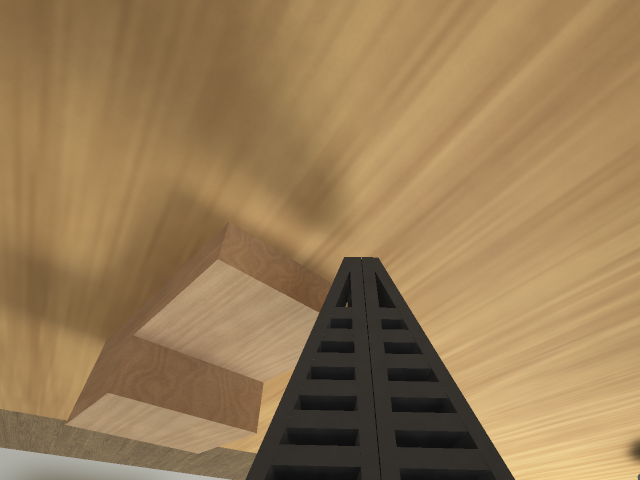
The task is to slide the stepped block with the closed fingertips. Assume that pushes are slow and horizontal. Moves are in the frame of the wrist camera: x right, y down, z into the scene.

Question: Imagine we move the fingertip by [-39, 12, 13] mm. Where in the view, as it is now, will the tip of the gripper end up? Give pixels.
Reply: [239, 303]

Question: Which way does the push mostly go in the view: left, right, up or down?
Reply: left

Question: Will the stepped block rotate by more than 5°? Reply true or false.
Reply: true

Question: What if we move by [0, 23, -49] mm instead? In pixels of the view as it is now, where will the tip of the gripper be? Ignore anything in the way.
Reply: [393, 445]
